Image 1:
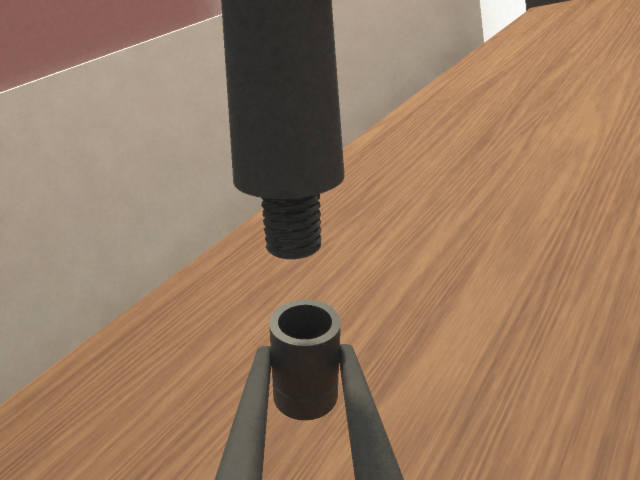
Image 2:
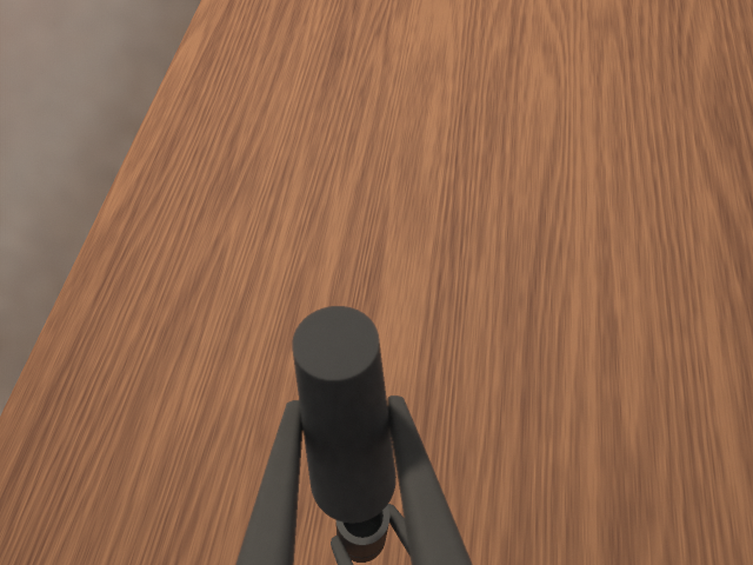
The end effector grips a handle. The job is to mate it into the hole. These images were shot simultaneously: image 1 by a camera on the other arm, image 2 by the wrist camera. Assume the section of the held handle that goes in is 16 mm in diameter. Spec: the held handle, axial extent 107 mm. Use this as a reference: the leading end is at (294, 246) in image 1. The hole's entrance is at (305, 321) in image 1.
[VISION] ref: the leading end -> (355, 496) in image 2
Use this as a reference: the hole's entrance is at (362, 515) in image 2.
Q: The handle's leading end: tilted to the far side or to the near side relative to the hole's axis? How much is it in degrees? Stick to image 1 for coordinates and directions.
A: near side, 1°
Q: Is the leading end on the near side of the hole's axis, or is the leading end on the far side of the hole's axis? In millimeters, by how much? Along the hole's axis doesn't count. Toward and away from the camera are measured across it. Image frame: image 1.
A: far side, 1.0 mm
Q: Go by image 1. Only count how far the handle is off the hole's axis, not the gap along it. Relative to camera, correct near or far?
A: Near
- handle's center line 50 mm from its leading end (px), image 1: (280, 56)
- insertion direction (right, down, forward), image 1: [-0.01, 0.87, 0.49]
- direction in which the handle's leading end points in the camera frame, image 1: [0.03, 0.88, 0.48]
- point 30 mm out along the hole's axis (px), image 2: (364, 491)
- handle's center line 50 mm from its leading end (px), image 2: (349, 444)
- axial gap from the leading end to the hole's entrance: 26.1 mm
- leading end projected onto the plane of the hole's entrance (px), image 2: (355, 517)
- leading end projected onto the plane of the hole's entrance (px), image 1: (295, 319)
